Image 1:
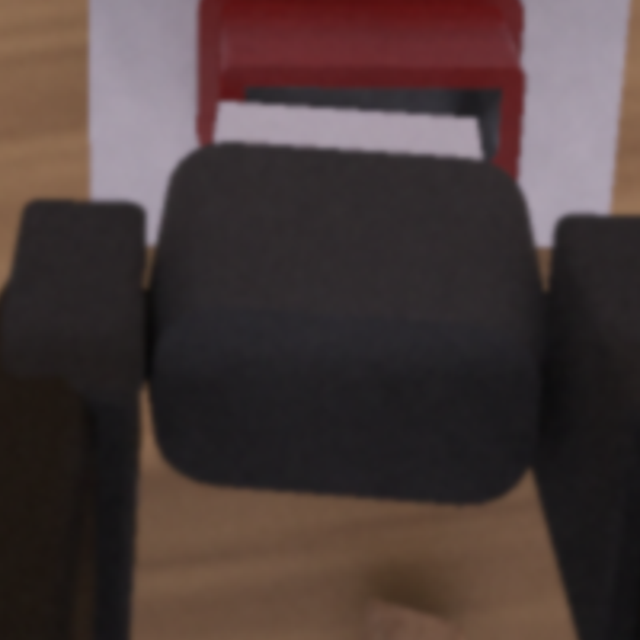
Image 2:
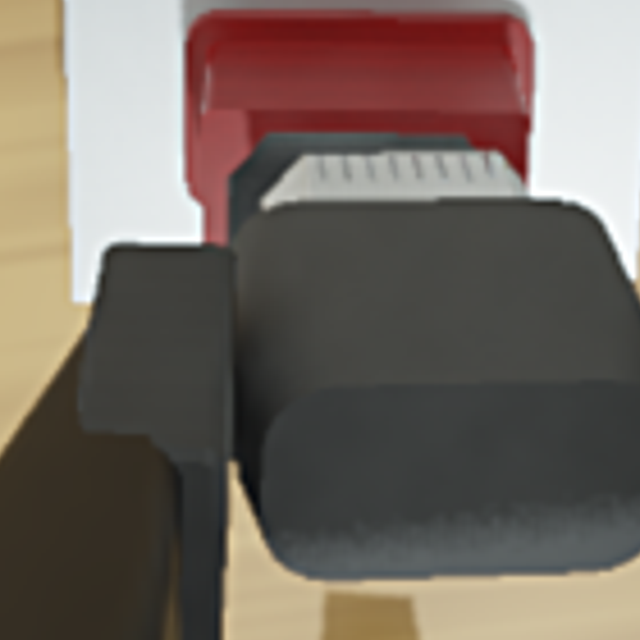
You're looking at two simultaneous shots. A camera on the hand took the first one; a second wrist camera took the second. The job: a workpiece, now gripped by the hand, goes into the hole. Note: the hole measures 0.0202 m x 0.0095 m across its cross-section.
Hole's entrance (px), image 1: (371, 141)
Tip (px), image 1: (343, 160)
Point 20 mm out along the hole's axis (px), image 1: (399, 286)
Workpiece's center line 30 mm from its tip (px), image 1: (343, 405)
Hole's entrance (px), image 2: (363, 191)
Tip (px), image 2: (398, 208)
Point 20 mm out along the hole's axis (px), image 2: (374, 350)
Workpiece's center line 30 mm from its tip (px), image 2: (468, 480)
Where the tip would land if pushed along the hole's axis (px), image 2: (396, 189)
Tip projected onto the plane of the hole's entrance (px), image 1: (341, 143)
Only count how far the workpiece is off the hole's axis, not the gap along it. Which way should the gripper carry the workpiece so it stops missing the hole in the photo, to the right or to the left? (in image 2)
It should carry it to the left.
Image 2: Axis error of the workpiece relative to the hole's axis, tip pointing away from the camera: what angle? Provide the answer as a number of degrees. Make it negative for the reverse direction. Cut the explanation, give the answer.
-0.7
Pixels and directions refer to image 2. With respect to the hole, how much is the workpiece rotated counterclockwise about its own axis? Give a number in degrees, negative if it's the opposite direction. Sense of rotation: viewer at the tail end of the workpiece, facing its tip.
-1.3
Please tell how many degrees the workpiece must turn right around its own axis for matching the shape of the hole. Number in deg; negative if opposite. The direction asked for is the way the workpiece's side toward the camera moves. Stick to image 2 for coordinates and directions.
-1.3
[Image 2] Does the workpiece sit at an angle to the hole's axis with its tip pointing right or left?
Left
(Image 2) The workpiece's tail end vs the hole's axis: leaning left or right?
Right
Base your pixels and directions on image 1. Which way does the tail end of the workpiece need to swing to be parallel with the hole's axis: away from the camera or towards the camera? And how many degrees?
Away, 1.1°
